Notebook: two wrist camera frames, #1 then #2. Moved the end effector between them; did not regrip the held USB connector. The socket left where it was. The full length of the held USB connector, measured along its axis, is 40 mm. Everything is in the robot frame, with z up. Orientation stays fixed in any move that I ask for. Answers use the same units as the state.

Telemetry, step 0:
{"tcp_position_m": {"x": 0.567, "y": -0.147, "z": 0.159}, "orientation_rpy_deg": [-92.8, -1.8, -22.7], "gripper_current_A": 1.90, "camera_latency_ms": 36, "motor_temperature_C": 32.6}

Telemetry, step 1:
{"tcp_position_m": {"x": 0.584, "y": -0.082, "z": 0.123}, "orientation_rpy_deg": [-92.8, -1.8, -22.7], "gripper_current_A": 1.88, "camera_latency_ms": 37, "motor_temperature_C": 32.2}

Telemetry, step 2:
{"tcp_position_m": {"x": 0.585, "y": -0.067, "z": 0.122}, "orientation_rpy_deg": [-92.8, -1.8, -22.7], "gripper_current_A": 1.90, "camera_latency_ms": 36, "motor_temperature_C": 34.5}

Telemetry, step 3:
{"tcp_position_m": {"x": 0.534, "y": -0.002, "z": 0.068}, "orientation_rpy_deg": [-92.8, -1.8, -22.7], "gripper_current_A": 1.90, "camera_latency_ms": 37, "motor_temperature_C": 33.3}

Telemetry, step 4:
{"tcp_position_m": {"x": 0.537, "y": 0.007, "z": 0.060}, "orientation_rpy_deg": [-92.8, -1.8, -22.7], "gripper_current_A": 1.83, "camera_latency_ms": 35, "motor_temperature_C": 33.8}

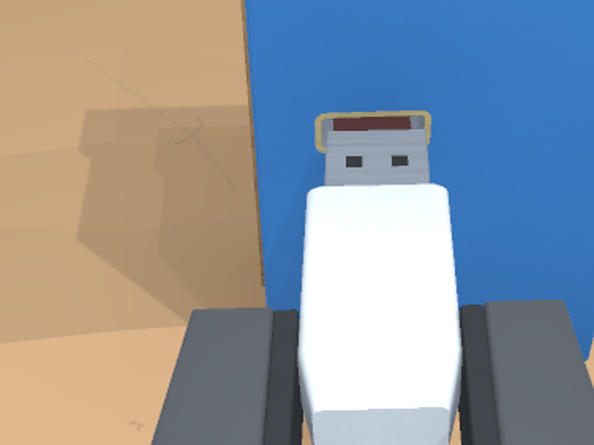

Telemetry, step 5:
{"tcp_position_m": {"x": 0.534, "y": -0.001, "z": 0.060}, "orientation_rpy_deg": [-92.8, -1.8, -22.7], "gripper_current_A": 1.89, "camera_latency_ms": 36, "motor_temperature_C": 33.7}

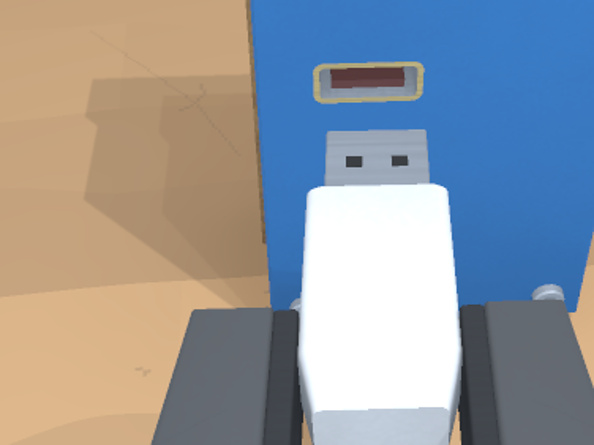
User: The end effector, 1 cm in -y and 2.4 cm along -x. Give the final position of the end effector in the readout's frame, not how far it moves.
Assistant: {"x": 0.510, "y": -0.011, "z": 0.060}
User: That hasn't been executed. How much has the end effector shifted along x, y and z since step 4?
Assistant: {"x": -0.003, "y": -0.008, "z": 0.000}
